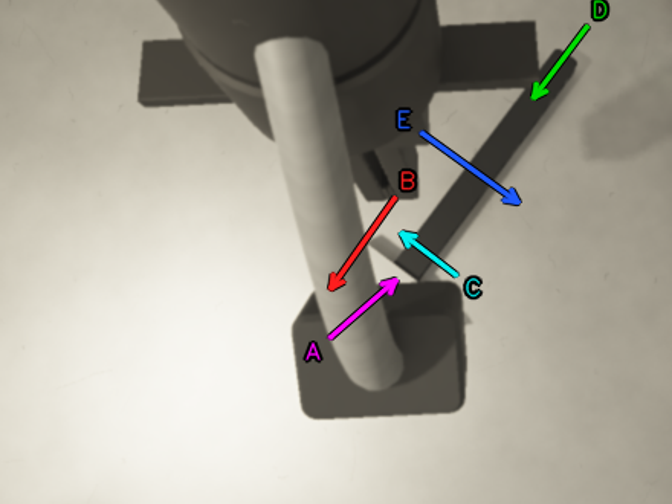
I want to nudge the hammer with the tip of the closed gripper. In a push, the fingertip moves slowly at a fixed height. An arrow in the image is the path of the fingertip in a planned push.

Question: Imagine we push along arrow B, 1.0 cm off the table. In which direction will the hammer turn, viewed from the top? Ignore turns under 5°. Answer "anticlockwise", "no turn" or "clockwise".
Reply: anticlockwise
